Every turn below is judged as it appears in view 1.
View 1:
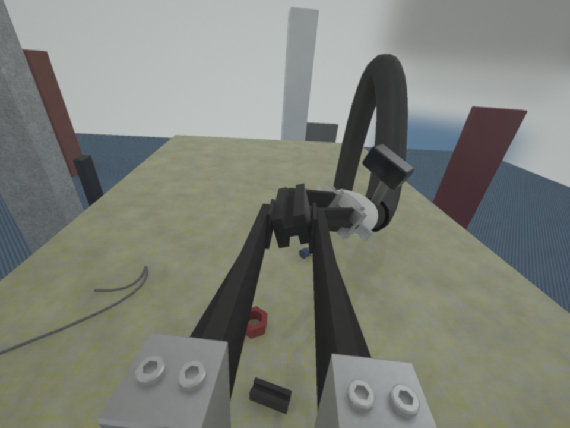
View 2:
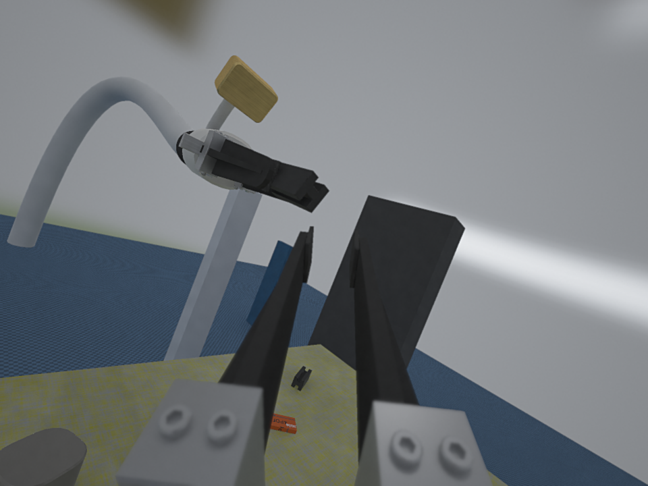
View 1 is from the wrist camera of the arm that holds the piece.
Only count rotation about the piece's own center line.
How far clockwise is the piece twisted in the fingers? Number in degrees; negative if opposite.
-18

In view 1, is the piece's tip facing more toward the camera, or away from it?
Away
